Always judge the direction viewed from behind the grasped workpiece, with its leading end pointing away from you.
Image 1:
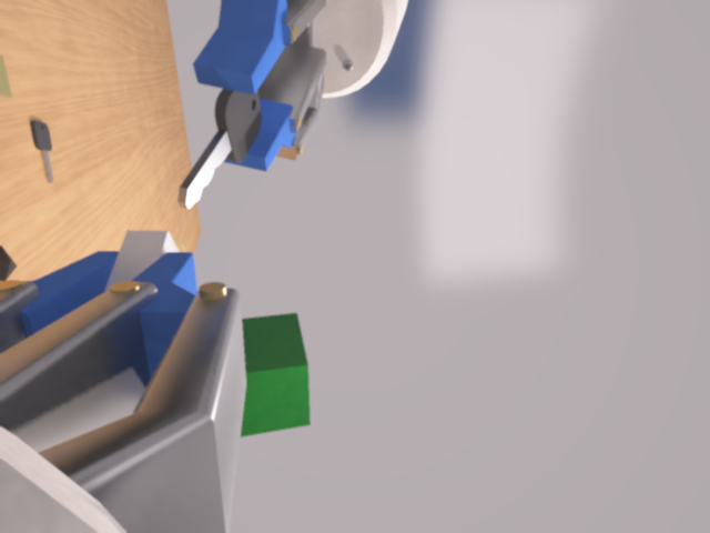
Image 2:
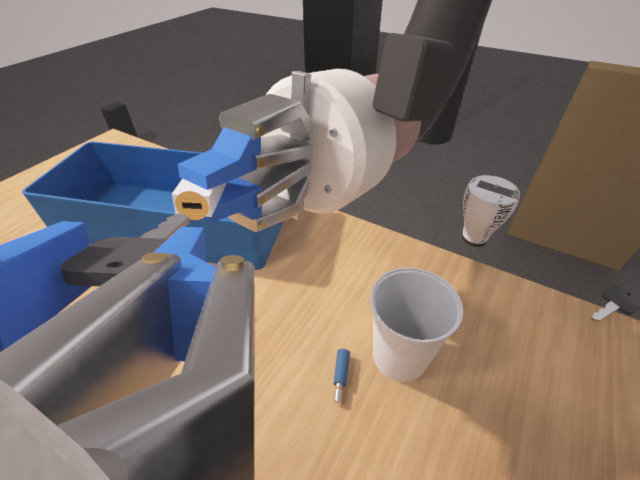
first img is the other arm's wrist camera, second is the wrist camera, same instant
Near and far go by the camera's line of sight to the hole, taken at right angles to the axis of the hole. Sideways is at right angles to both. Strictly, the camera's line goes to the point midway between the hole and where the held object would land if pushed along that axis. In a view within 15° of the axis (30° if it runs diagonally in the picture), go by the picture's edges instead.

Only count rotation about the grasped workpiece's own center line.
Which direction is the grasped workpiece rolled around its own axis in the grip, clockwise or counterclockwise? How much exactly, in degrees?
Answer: 0 deg

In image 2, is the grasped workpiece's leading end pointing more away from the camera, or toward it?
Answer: away
